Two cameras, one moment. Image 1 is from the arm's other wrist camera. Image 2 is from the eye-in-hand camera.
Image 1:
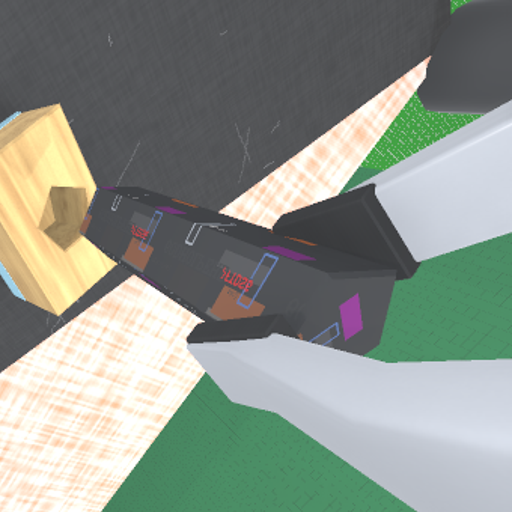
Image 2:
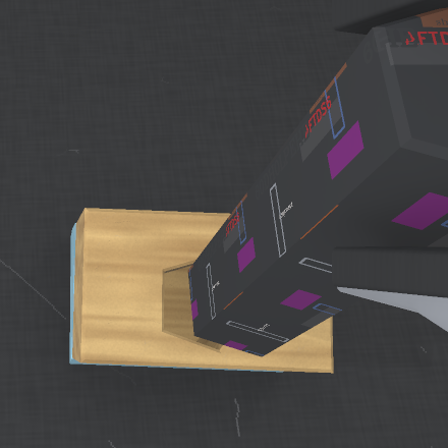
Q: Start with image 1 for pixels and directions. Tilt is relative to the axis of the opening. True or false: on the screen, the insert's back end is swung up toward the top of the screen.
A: False
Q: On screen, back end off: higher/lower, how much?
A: Lower, 9°
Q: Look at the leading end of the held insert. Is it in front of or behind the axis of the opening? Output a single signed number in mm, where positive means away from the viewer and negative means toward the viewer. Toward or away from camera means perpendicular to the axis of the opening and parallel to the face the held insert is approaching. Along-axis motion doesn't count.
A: 1.3
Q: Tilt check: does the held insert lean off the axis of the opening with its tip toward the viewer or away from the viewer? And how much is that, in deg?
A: 10° away
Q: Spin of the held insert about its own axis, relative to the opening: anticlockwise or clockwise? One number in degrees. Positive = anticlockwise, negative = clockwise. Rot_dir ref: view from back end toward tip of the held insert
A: 2
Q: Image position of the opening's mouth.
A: (67, 216)
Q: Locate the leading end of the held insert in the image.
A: (112, 219)
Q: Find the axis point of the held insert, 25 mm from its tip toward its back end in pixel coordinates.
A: (138, 231)
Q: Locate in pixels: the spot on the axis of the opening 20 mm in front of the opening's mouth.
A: (89, 219)
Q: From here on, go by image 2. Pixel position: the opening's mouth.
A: (204, 301)
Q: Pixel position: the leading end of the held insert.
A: (235, 303)
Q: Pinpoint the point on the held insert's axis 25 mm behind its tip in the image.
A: (262, 280)
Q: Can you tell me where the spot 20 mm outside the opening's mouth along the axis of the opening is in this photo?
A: (220, 299)
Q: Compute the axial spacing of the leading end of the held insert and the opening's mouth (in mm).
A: 36.5
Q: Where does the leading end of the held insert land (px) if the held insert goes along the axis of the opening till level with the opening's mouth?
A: (205, 307)
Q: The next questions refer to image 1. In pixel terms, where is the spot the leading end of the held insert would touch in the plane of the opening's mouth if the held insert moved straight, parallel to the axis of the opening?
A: (70, 213)
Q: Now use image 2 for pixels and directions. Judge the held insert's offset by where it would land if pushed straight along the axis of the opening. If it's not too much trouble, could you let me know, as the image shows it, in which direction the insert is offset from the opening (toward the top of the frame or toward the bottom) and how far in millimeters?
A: Toward the bottom of the frame, 1.9 mm
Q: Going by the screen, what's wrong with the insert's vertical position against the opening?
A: It's low
